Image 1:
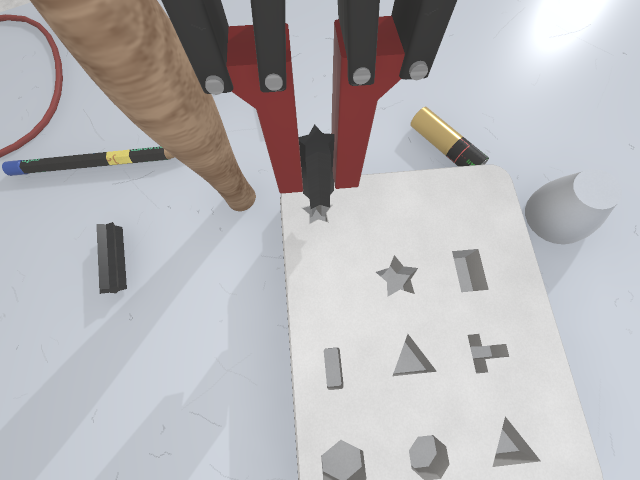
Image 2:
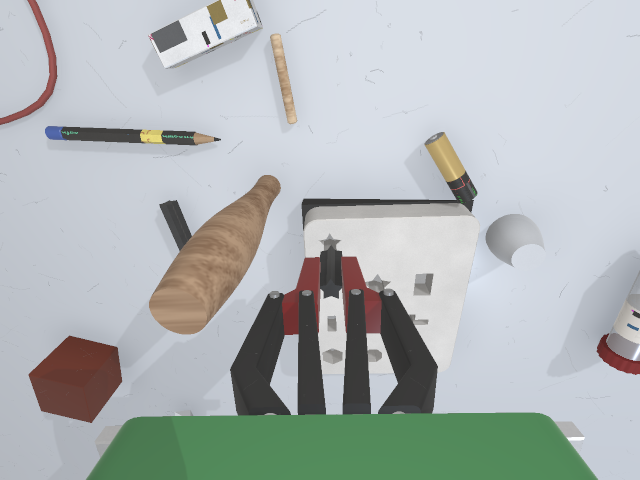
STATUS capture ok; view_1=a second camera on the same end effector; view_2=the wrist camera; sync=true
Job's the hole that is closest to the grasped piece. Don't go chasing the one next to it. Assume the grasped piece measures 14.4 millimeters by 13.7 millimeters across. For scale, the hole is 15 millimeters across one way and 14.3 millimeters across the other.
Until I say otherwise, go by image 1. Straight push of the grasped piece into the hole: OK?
No. Shift the grasped piece 0.7 mm left. Then push it straight in.
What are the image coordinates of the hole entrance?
(317, 210)
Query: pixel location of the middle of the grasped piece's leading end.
(318, 196)
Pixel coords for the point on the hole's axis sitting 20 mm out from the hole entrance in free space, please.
(317, 193)
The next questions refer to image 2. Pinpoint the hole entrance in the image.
(329, 243)
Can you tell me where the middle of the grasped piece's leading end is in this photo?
(331, 254)
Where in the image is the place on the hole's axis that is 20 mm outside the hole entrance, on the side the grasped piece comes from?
(330, 258)
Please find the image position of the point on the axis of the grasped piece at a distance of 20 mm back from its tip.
(331, 270)
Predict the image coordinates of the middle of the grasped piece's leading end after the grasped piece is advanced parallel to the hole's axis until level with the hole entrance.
(331, 243)
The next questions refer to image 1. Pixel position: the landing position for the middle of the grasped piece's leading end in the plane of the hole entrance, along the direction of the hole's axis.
(318, 210)
